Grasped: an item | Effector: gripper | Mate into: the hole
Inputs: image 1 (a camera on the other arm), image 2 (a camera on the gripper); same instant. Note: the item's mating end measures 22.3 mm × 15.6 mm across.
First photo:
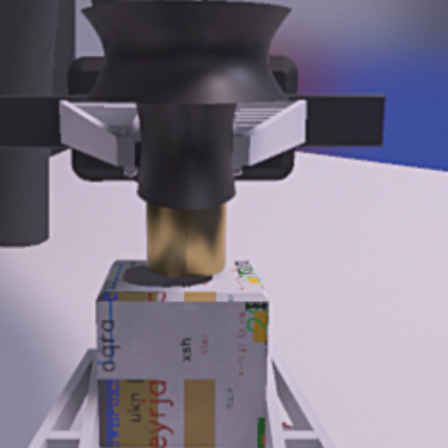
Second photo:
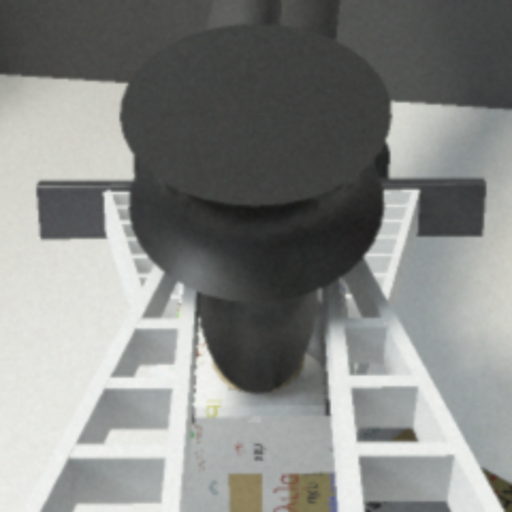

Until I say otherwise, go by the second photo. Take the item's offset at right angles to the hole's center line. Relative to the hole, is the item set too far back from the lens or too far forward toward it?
Too far forward toward the lens, 4.6 mm.
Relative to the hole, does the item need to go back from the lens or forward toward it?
Back from the lens, 4.6 mm.
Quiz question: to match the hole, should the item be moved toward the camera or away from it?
Away from it
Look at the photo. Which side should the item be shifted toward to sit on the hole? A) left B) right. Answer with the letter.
B
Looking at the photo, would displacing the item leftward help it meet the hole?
No
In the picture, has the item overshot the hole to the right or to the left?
It has overshot to the left.
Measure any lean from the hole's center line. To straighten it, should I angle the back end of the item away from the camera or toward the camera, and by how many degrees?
Toward the camera, 2.0 degrees
